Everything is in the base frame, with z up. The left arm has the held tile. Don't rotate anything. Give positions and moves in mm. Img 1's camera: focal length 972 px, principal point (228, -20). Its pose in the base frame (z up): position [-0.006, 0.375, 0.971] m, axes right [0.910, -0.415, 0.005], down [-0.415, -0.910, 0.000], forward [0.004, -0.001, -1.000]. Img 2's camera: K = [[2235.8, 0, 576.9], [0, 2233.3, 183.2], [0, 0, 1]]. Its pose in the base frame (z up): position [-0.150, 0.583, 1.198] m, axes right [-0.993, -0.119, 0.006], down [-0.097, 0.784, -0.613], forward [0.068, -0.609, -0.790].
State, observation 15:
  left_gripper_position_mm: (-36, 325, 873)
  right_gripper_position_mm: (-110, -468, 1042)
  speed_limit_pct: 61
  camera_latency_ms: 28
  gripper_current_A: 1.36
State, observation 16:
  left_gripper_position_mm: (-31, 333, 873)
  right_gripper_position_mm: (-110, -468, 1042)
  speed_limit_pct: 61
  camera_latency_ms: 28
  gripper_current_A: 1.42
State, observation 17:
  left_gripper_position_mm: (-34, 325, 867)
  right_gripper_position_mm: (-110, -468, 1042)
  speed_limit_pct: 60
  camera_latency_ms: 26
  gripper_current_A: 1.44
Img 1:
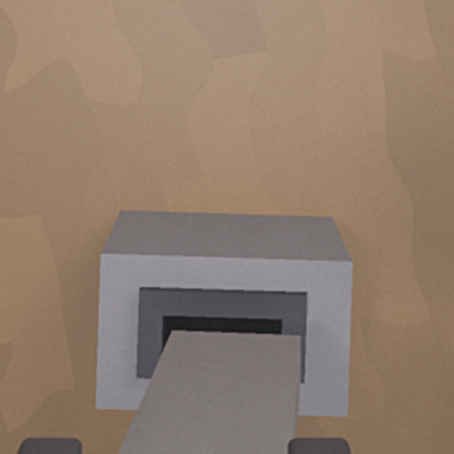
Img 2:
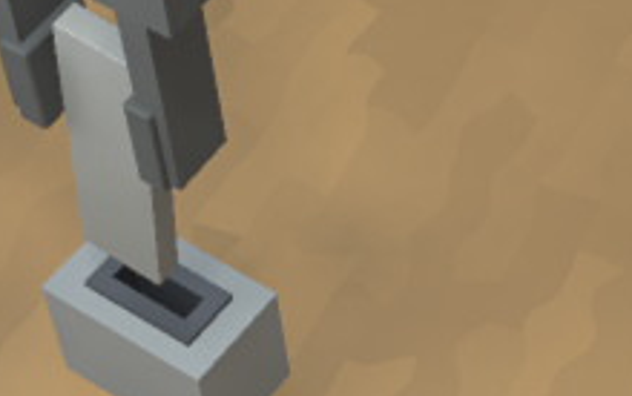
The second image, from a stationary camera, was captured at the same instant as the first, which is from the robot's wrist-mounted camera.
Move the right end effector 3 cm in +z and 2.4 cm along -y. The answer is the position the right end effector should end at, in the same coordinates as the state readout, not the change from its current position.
(-110, -492, 1072)
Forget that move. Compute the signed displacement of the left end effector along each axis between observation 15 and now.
(2, 0, -6)
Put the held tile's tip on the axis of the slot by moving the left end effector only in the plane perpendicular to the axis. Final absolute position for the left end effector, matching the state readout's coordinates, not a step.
(-37, 323, 867)
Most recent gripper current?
1.44 A
